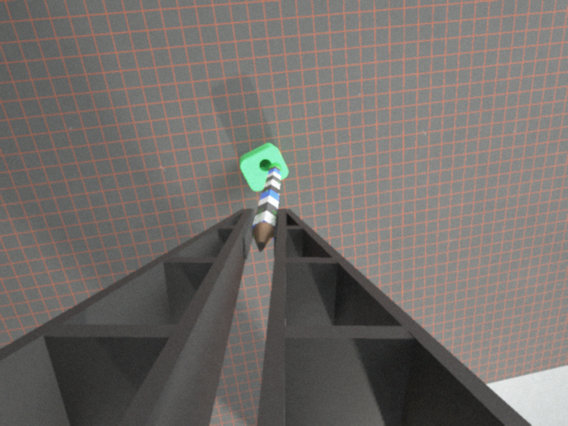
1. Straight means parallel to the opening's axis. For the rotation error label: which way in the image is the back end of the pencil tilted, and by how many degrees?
Left, 9.2°
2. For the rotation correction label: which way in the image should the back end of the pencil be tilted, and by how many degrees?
Right, 9.2°
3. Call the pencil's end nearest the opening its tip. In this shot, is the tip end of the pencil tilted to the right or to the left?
It's tilted to the right.
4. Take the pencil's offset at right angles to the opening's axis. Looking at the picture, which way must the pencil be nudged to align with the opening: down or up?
Down
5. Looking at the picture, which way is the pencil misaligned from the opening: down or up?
Up
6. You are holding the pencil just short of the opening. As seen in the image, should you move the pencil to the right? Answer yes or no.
No
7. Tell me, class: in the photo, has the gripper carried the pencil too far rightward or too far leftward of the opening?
It has carried it too far rightward.
